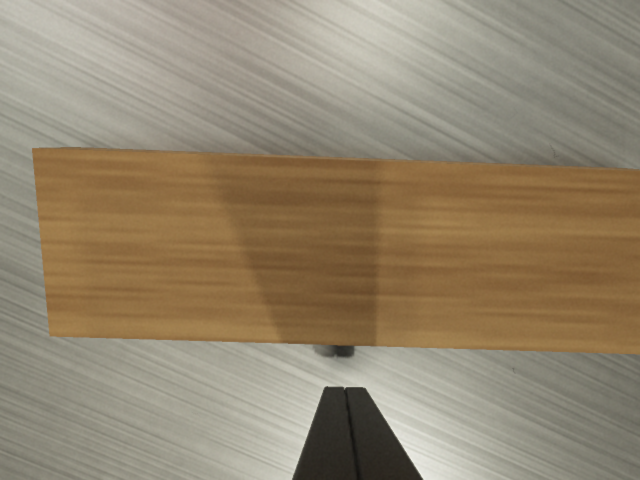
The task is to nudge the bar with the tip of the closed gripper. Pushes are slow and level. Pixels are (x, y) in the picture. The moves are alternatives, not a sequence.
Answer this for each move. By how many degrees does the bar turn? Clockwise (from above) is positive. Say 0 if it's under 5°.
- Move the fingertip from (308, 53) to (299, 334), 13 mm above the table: -31
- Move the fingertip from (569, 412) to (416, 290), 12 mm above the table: -10
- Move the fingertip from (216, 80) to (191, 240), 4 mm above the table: -19
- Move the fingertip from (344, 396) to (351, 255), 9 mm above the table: 0
